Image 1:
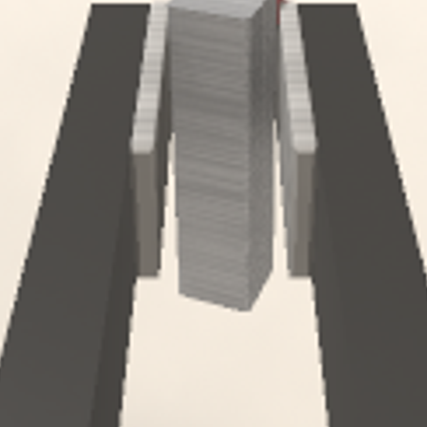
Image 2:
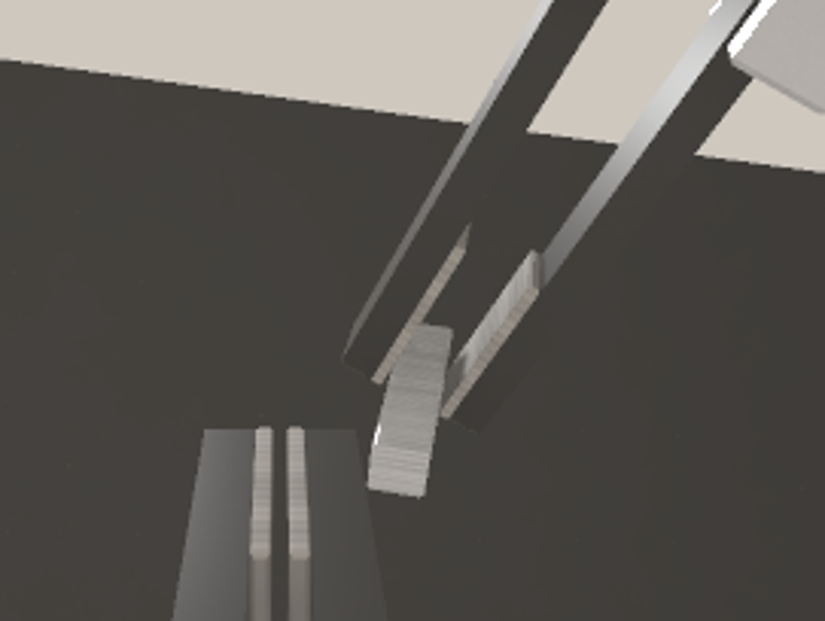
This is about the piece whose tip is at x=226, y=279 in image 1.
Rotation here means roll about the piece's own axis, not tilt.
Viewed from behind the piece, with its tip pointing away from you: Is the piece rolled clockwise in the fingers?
yes
